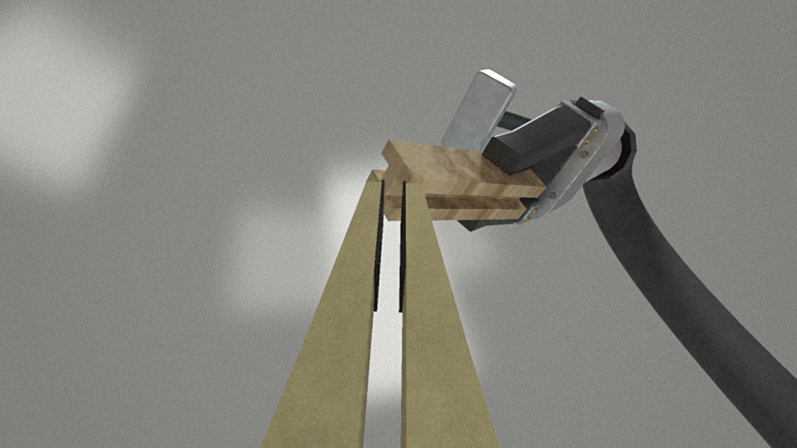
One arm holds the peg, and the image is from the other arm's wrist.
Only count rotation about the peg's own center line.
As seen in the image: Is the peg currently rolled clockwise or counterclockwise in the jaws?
Clockwise
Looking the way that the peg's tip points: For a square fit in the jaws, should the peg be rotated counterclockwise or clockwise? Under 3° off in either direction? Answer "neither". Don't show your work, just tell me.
Clockwise
